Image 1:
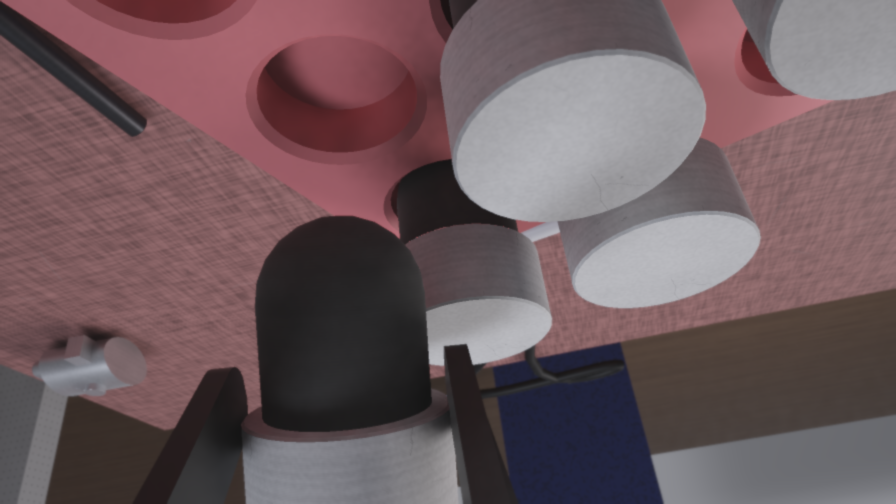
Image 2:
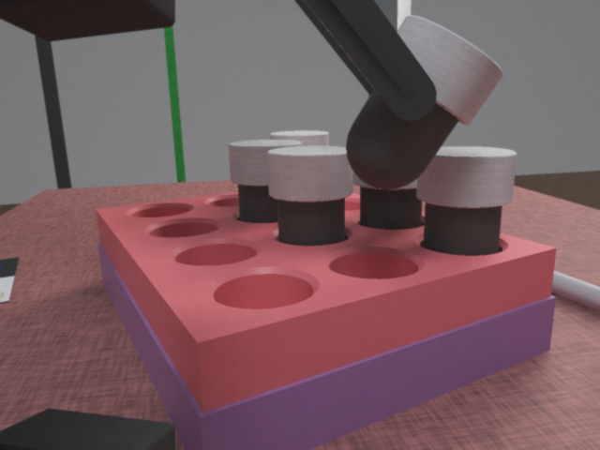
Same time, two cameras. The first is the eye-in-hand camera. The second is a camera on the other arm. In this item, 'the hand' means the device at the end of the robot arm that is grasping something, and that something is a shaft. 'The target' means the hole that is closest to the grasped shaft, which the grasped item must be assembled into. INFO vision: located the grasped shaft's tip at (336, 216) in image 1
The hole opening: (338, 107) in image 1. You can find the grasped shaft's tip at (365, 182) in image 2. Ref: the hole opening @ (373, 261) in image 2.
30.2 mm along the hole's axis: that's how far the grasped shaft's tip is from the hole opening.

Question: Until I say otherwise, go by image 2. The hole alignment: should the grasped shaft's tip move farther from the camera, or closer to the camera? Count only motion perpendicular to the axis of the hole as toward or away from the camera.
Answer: Farther
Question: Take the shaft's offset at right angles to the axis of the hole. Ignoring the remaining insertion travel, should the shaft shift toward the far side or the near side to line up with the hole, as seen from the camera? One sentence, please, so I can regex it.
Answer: It should shift toward the far side.
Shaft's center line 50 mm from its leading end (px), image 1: (354, 492)
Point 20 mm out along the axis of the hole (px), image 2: (374, 209)
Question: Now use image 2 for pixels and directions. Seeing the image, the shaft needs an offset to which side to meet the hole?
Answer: The right
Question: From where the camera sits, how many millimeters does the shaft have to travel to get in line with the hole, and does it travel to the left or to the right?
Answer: 3.1 mm, to the right
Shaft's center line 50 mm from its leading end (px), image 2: (447, 55)
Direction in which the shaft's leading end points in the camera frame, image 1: [-0.06, -1.00, -0.01]
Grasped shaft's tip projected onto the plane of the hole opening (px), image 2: (365, 261)
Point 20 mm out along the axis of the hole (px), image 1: (340, 182)
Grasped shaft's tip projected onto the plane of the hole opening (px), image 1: (334, 96)
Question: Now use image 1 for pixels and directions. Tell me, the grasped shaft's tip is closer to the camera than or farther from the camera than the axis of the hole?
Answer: Closer
